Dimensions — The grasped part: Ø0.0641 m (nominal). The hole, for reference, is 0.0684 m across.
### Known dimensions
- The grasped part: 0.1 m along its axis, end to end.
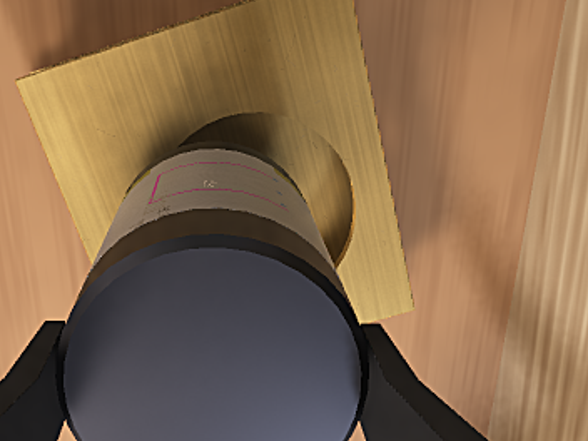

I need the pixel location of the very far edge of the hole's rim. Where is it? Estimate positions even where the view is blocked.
(260, 311)
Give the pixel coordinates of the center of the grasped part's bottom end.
(214, 240)
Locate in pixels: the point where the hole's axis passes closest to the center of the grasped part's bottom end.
(255, 226)
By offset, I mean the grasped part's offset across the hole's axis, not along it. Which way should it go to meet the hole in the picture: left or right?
Right
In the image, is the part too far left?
Yes
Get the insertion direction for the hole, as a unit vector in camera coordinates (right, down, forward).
[-0.02, -0.46, 0.89]
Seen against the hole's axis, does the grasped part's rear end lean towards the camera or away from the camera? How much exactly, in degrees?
Towards, 1°
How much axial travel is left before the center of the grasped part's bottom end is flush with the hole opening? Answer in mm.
8.5 mm
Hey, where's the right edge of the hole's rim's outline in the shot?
(355, 210)
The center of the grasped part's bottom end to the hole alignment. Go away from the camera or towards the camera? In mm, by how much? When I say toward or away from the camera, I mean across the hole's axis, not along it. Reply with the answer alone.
Towards, 3.7 mm
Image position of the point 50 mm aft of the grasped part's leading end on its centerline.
(213, 298)
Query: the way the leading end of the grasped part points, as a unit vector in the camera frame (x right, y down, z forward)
[-0.02, -0.45, 0.89]
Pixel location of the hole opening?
(254, 218)
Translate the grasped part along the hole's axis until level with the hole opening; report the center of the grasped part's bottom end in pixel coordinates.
(214, 232)
